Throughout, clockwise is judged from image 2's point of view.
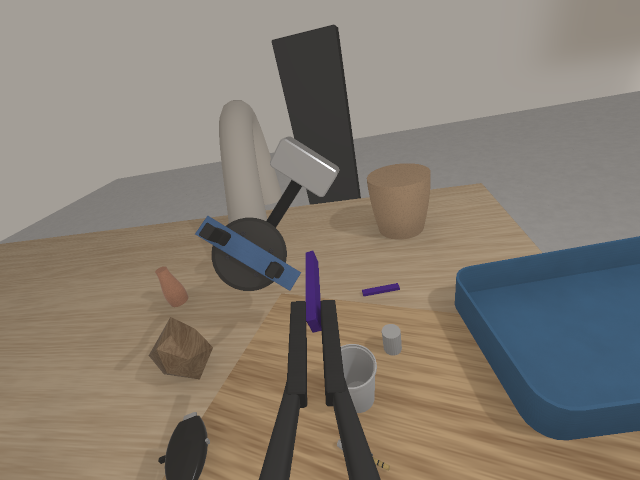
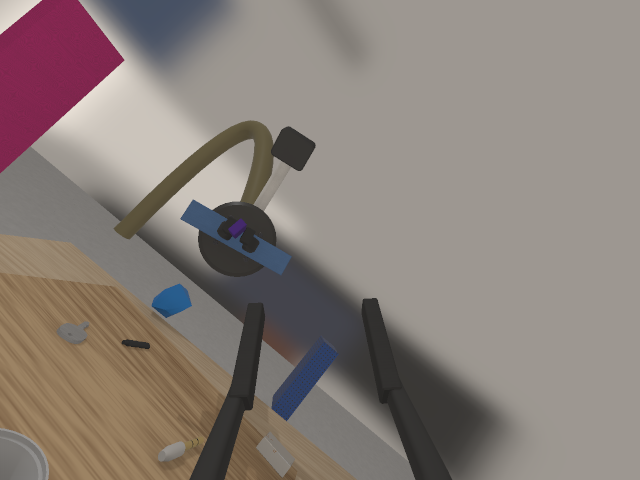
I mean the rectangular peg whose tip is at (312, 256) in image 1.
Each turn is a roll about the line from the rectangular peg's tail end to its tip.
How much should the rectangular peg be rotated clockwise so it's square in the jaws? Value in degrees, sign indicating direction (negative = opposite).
-17.9
